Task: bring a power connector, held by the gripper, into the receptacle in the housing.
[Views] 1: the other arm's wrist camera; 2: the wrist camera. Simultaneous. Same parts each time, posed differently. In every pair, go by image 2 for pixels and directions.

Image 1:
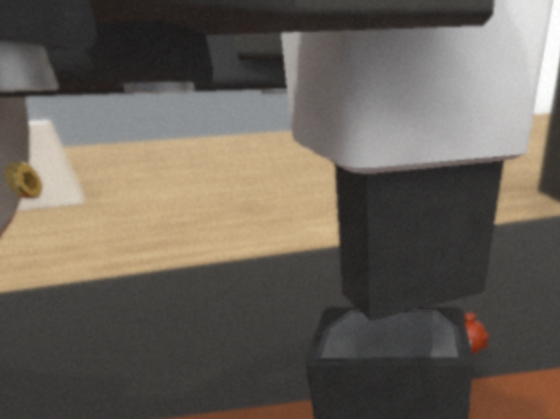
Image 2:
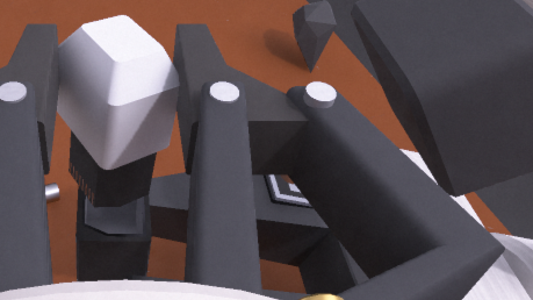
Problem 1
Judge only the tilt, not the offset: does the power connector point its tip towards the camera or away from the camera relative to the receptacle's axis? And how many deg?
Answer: Towards, 2.6°

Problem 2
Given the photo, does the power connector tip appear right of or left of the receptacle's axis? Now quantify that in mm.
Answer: Left, 2.1 mm

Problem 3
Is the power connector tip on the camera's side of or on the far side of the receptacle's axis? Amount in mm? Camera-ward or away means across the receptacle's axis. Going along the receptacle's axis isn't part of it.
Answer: Far side, 1.7 mm
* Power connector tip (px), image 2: (105, 179)
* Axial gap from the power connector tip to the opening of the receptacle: 5.9 mm

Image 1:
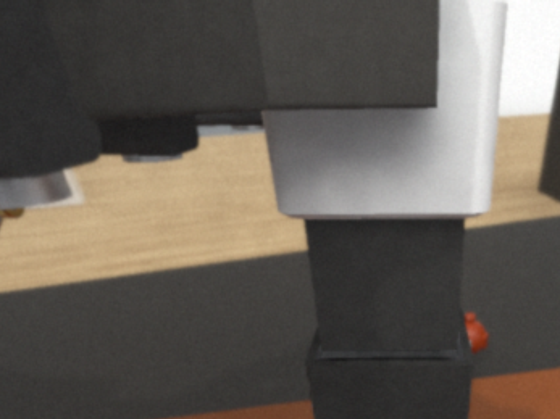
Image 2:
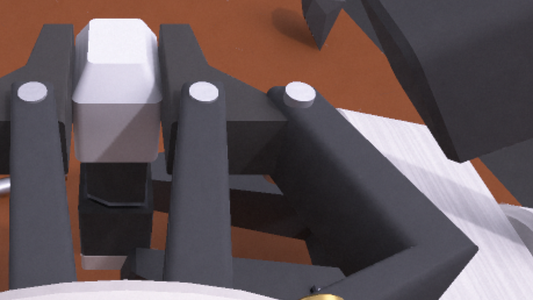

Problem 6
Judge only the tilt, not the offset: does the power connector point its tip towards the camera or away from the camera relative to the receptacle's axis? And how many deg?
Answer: Away, 0.1°

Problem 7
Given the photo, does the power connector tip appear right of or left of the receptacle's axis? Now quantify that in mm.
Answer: 0.0 mm

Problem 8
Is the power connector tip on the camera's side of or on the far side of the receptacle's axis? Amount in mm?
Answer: 0.0 mm
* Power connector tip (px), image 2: (115, 173)
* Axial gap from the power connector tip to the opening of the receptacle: 0.8 mm

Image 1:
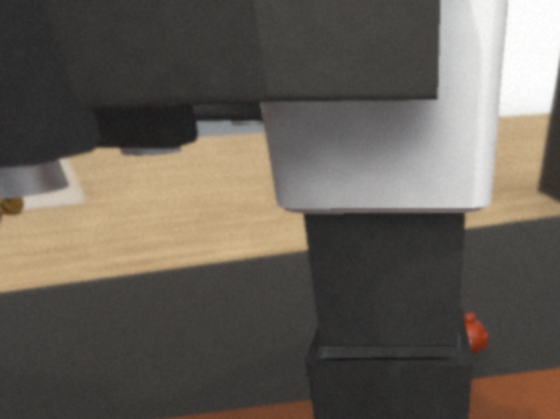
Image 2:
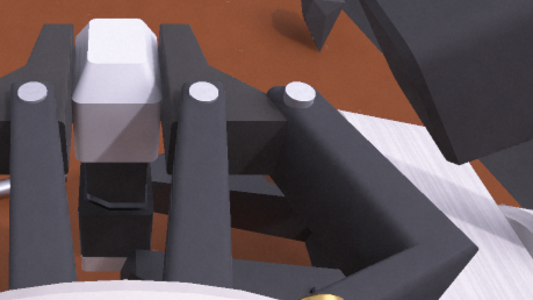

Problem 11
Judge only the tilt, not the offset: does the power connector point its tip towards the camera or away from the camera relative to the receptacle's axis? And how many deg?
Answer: 0.0°

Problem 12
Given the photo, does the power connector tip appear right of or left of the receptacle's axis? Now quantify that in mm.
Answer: 0.0 mm

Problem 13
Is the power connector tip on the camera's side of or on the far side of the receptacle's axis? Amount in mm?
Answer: 0.0 mm
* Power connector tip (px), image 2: (115, 173)
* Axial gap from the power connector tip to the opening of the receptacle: 1.4 mm

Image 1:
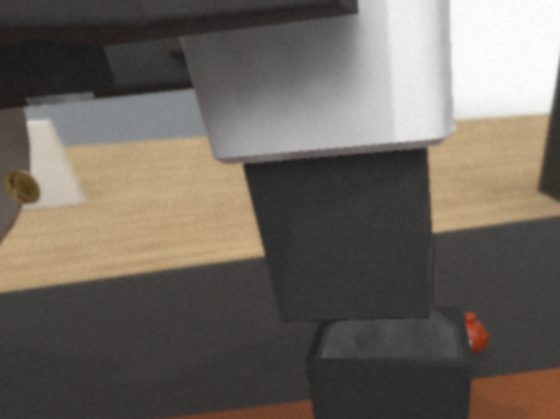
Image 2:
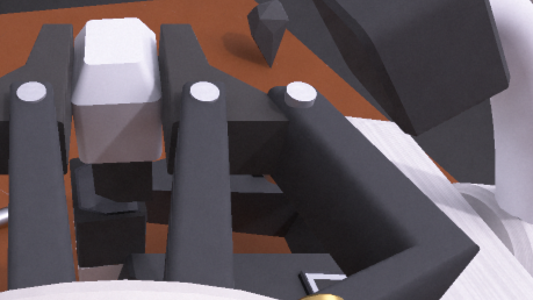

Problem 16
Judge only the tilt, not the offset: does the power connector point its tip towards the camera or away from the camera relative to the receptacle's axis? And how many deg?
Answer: Away, 5.0°

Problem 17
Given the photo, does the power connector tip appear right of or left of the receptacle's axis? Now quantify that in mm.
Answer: Right, 4.1 mm

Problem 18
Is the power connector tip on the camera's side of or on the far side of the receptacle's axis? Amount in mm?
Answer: Camera's side, 2.2 mm
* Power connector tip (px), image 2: (123, 173)
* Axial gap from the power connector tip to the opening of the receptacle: 6.5 mm
